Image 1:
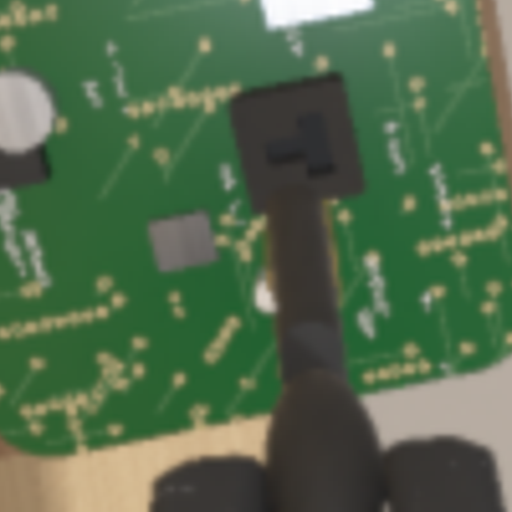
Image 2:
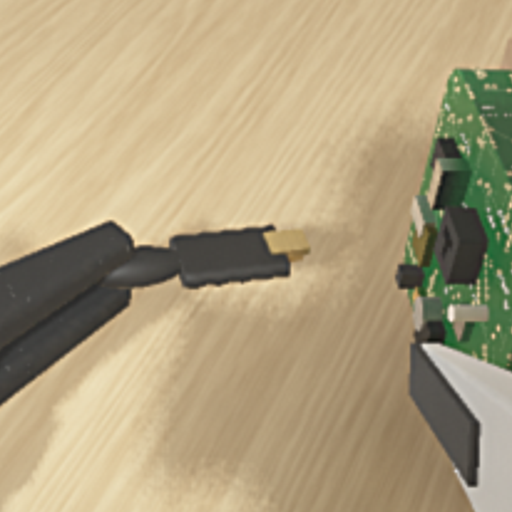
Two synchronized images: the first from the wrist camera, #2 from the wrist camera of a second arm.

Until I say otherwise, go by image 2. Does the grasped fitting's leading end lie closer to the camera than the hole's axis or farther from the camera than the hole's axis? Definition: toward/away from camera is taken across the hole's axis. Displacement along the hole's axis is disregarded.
Closer
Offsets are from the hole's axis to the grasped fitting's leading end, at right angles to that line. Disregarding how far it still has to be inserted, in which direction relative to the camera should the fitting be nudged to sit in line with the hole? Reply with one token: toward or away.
away
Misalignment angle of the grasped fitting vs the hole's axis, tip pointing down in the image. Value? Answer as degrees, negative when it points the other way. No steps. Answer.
-7
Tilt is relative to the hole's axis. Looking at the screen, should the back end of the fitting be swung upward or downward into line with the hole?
upward
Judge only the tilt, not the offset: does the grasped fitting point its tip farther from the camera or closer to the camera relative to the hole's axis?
Farther
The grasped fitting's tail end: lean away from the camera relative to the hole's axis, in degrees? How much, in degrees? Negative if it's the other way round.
-10
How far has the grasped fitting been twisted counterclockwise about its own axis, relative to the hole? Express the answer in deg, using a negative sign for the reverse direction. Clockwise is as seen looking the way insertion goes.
-7
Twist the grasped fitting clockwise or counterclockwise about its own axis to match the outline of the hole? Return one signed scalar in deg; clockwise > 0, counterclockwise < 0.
-7
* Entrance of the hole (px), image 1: (297, 148)
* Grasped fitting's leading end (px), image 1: (297, 233)
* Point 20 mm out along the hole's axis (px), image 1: (295, 191)
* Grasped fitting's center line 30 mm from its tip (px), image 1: (319, 428)
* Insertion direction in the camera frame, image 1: [-0.09, -0.32, 0.94]
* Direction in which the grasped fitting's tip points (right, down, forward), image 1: [-0.14, -0.50, 0.85]
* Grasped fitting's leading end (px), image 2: (303, 248)
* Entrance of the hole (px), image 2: (446, 245)
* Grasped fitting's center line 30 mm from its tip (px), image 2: (161, 264)
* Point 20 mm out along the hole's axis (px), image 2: (350, 244)
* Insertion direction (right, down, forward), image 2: [1.00, 0.01, 0.09]
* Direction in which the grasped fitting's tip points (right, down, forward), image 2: [0.96, -0.12, 0.25]
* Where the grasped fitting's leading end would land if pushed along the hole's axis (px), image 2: (447, 250)
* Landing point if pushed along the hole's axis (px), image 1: (299, 162)
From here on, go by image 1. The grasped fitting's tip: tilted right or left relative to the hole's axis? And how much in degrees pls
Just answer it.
Left, 3°
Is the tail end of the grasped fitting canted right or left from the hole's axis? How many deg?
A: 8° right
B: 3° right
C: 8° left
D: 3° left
B
